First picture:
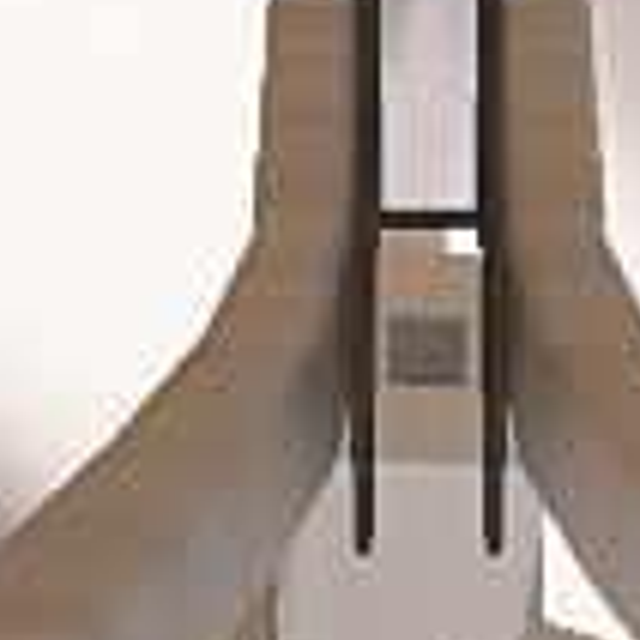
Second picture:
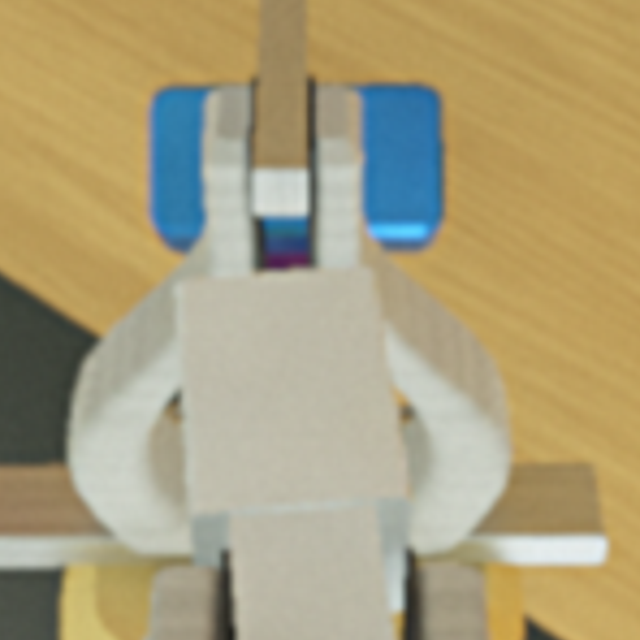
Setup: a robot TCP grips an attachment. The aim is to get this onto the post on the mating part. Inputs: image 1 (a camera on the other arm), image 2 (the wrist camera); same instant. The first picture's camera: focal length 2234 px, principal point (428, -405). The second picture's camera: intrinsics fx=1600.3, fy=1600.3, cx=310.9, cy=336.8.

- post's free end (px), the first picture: (428, 170)
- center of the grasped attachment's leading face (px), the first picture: (428, 350)
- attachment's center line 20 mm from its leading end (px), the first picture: (402, 526)
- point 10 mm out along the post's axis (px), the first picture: (428, 258)
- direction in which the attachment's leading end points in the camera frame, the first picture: [0.10, -0.83, -0.56]
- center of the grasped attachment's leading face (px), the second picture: (276, 335)
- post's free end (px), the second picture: (280, 191)
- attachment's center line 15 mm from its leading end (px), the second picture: (291, 472)
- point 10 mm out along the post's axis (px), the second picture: (278, 254)
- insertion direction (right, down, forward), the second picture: [0.00, -0.66, 0.75]
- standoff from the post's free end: 21 mm
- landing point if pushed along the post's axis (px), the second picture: (280, 191)
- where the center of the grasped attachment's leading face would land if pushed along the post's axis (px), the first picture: (428, 169)

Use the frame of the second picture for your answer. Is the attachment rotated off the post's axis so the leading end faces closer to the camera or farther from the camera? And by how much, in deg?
8° closer

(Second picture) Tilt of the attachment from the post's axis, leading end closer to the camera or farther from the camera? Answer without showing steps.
closer

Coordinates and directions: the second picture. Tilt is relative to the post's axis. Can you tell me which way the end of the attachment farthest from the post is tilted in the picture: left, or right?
Right

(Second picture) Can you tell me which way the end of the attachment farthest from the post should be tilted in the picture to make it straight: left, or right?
Left

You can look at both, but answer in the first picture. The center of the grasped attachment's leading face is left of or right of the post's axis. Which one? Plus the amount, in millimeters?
0 mm
